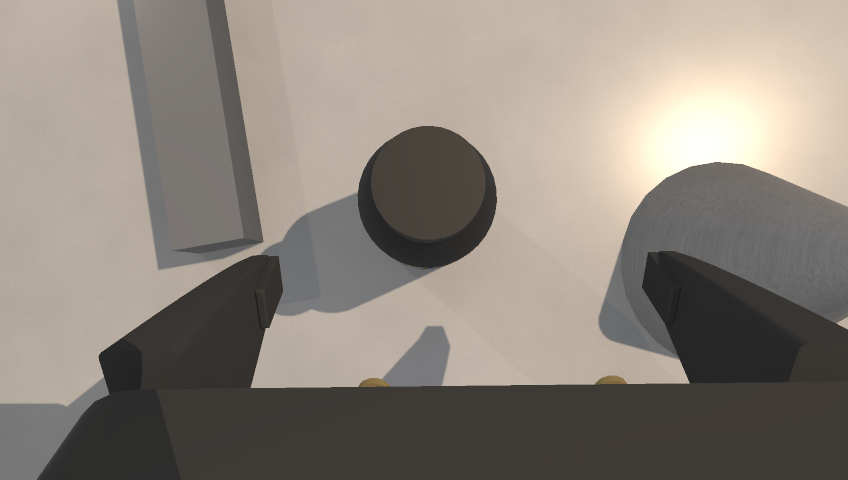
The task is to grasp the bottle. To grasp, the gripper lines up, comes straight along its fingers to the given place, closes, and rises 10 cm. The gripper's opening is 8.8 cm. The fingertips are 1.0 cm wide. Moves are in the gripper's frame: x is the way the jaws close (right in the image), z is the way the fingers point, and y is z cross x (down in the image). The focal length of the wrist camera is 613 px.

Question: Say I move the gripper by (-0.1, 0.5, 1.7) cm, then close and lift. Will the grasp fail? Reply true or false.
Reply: true

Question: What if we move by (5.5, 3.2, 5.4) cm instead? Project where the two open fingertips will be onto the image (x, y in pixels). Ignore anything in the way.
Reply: (482, 275) and (736, 272)

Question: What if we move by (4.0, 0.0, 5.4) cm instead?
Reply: (439, 188) and (713, 185)

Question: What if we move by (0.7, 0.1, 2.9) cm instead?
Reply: (325, 224) and (633, 220)
